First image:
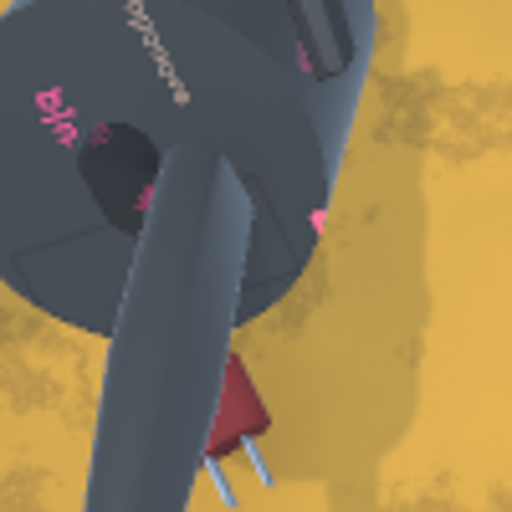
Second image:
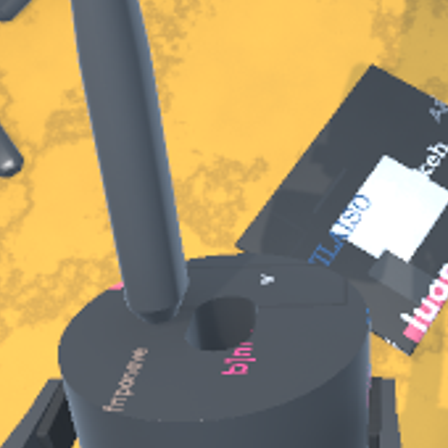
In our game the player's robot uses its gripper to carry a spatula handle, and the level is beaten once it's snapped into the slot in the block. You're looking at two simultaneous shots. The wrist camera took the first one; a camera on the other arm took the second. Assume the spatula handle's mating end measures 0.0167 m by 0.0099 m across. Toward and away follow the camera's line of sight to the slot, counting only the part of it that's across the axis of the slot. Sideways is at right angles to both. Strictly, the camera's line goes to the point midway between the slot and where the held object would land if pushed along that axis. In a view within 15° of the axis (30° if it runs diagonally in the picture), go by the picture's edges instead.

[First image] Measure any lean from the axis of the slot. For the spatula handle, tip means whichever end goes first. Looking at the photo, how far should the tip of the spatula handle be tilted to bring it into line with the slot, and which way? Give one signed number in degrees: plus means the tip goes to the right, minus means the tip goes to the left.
6°

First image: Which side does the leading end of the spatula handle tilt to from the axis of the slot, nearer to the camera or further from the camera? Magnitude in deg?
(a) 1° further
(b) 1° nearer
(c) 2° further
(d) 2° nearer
d

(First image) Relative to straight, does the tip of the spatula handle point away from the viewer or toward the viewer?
toward

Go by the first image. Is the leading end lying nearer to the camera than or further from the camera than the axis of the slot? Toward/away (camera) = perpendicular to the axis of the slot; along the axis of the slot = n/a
Nearer

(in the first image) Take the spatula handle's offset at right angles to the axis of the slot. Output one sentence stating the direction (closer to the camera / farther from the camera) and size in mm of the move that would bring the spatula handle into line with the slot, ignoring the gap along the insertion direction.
Move it 7.3 mm farther from the camera.

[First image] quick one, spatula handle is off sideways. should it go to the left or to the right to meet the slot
to the left

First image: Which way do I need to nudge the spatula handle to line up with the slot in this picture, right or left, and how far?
Left, 10.1 mm

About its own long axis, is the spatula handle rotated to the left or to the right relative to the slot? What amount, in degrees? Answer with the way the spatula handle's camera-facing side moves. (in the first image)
2° left
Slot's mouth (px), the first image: (129, 181)
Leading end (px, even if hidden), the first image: (210, 176)
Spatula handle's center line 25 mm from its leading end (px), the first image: (188, 271)
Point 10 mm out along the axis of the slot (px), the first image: (111, 211)
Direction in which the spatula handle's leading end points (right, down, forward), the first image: [-0.02, -0.58, 0.82]
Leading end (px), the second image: (162, 312)
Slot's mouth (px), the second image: (222, 322)
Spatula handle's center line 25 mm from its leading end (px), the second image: (139, 187)
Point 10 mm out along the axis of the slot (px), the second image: (216, 276)
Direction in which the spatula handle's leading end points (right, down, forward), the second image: [0.05, 0.92, 0.38]
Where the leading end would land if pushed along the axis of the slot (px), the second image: (162, 315)
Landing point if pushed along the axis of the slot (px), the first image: (211, 174)
